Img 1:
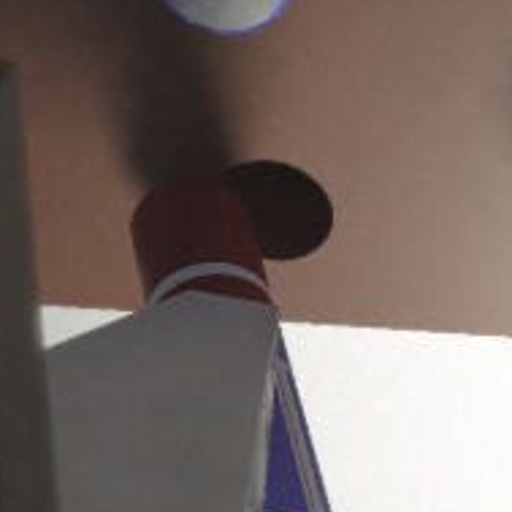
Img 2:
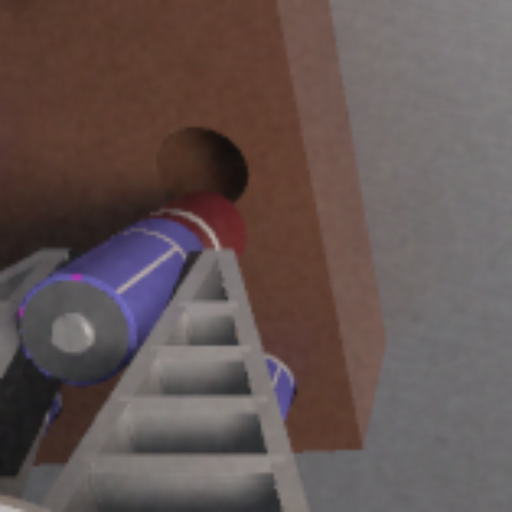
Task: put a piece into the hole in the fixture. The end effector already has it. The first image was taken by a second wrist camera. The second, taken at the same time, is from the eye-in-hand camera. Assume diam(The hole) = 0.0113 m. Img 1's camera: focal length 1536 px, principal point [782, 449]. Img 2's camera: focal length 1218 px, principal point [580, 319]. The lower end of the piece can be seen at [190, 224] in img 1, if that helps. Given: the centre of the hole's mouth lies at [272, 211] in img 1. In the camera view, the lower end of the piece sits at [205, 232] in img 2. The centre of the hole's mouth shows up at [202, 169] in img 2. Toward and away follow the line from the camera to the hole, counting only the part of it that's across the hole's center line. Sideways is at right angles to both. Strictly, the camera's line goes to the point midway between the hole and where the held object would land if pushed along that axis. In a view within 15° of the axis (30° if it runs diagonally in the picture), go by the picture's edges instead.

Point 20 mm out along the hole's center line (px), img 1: [240, 337]
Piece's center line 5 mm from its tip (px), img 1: [198, 256]
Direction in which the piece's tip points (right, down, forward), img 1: [-0.38, -0.67, 0.63]
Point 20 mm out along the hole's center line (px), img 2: [156, 248]
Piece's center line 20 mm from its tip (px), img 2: [156, 269]
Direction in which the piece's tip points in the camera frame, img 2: [-0.03, -0.27, 0.96]
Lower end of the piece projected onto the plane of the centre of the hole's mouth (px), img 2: [212, 218]
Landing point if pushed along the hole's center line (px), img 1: [197, 203]
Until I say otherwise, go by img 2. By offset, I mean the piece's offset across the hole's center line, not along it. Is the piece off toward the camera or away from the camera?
away from the camera
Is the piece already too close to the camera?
No
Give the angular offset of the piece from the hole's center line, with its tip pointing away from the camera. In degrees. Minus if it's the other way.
+15
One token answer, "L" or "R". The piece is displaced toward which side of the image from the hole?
R
